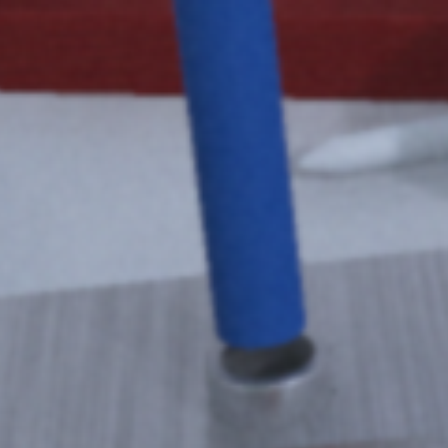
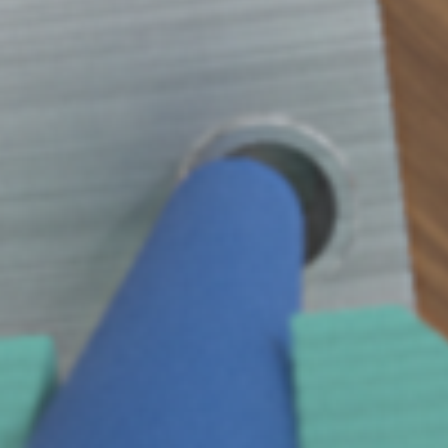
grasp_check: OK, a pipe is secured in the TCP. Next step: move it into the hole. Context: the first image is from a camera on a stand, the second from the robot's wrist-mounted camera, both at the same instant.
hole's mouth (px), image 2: (266, 211)
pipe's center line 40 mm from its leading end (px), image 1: (229, 64)
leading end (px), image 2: (232, 225)

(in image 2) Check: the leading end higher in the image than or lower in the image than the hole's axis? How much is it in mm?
lower, 1 mm
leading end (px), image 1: (261, 328)
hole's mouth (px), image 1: (267, 354)
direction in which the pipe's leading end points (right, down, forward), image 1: [0.08, 0.93, 0.35]
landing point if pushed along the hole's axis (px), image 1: (262, 342)
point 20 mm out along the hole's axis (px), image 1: (251, 230)
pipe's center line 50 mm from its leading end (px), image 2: (199, 351)
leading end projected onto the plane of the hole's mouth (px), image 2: (231, 221)

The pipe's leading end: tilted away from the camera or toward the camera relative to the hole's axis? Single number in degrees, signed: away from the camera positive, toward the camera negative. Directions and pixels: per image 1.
-5

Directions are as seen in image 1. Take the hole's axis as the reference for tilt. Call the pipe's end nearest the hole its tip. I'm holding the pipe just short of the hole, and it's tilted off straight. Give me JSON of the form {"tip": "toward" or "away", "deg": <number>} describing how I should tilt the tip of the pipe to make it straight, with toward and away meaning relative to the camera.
{"tip": "away", "deg": 5}
